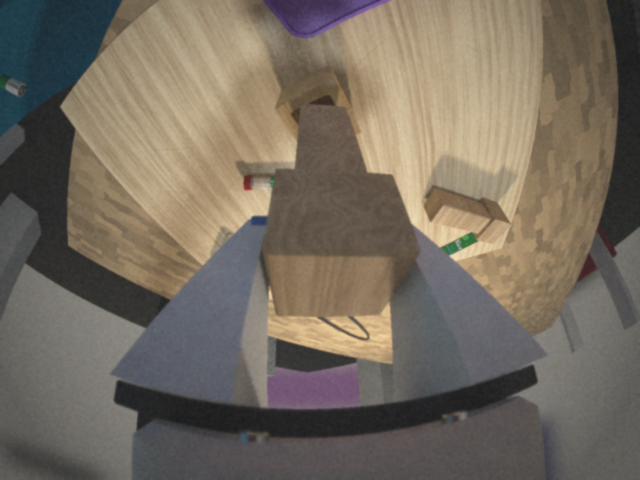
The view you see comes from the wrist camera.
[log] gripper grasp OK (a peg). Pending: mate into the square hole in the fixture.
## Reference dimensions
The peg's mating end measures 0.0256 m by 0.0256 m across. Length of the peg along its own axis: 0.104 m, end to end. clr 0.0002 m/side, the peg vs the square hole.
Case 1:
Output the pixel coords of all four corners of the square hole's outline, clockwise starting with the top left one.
(289, 112), (329, 93), (347, 128), (310, 145)
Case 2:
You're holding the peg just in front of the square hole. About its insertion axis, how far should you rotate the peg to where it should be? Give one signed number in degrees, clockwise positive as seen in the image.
-31°
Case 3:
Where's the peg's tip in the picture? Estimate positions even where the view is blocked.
(322, 125)
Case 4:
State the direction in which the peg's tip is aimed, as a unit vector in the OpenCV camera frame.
[-0.03, -0.77, 0.64]
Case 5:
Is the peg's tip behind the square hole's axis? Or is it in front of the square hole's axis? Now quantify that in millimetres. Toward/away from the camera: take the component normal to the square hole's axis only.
1.0 mm in front
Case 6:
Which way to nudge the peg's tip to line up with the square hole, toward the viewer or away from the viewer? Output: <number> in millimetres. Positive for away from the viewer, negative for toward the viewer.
1.0
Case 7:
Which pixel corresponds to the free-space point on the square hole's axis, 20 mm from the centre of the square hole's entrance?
(320, 134)
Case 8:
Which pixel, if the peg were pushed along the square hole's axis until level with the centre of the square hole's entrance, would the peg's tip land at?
(321, 118)
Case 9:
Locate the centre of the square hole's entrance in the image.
(319, 120)
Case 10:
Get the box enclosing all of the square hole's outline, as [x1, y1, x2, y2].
[289, 93, 347, 145]
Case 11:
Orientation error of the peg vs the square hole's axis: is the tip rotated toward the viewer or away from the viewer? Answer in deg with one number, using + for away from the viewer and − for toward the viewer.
0
